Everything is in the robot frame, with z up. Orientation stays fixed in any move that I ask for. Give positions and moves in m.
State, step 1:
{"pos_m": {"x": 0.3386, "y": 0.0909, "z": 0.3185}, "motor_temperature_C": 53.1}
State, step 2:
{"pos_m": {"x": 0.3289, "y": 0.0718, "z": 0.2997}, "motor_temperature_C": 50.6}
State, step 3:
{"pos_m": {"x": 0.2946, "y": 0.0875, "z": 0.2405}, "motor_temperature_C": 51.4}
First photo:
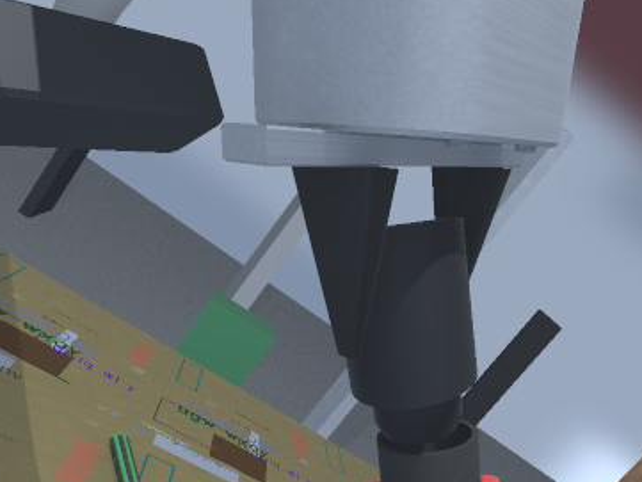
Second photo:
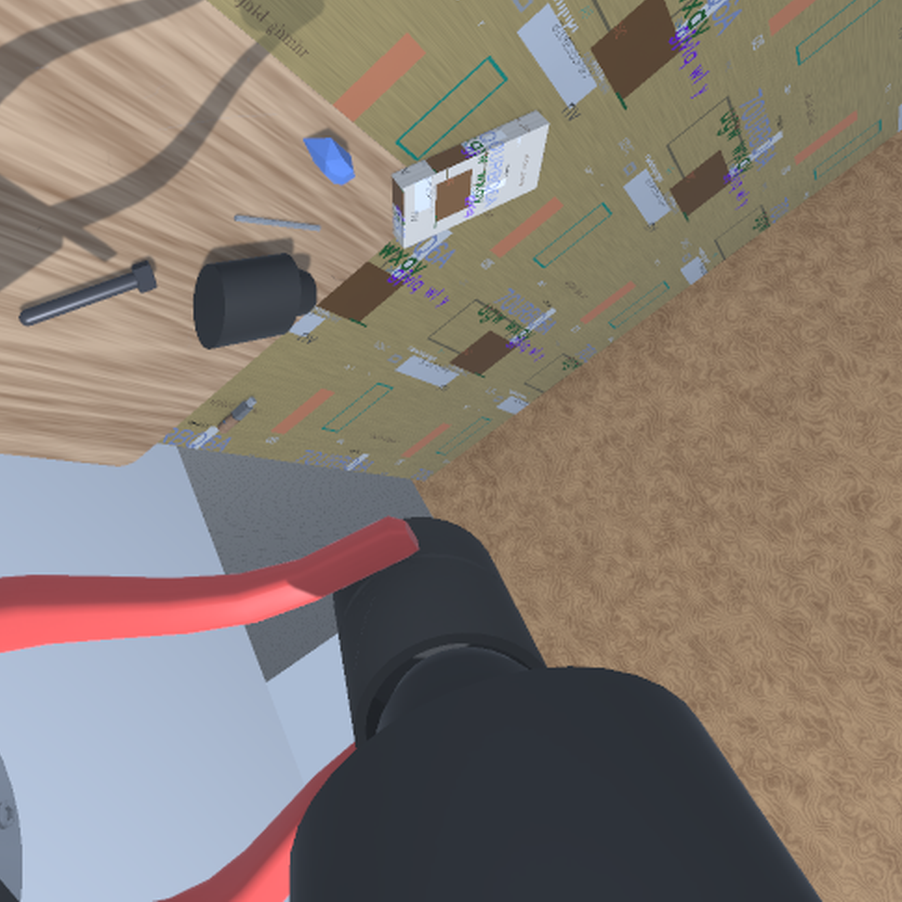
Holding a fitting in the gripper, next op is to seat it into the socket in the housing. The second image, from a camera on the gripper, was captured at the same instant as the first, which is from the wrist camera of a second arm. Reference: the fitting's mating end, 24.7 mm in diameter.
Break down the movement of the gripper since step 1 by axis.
{"x": -0.0440, "y": -0.0034, "z": -0.0780}
